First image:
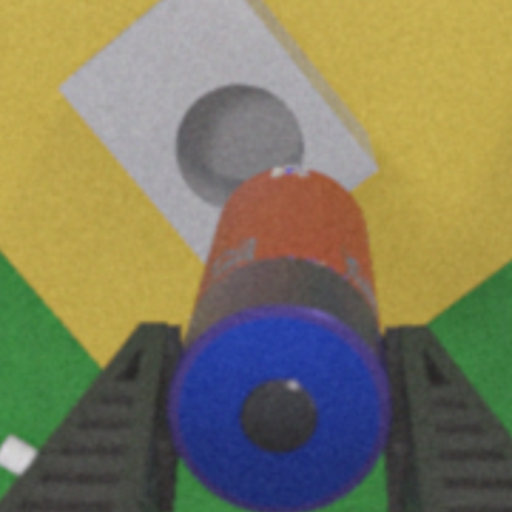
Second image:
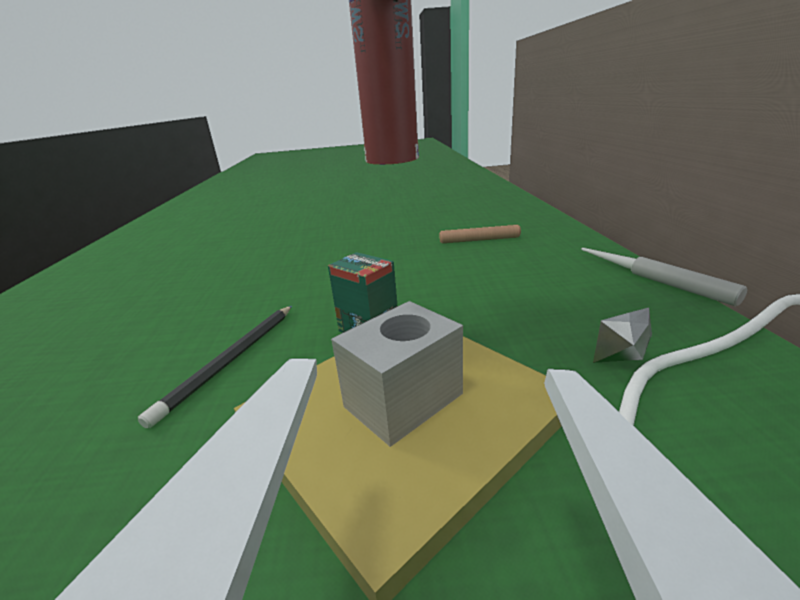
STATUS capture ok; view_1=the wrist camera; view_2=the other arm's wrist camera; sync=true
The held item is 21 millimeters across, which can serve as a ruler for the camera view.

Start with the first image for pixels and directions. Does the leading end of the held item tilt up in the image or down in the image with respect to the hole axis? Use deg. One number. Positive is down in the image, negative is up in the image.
0
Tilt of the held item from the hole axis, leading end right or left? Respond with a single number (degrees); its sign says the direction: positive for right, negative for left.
1
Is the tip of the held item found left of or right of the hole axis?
right
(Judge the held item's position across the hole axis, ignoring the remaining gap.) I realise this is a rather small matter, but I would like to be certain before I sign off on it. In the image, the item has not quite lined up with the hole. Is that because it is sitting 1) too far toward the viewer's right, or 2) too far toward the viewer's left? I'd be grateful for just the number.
1
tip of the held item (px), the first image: [291, 241]
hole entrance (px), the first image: [239, 148]
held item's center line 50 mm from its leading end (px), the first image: [283, 350]
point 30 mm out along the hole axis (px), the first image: [233, 180]
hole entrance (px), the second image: [405, 327]
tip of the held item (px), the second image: [392, 160]
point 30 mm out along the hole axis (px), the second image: [400, 266]
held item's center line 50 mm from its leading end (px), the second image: [380, 4]
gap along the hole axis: 72 mm
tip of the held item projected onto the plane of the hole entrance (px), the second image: [404, 317]
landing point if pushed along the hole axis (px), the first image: [290, 150]
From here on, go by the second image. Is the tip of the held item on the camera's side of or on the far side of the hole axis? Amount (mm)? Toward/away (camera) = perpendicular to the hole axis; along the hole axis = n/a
far side, 9 mm
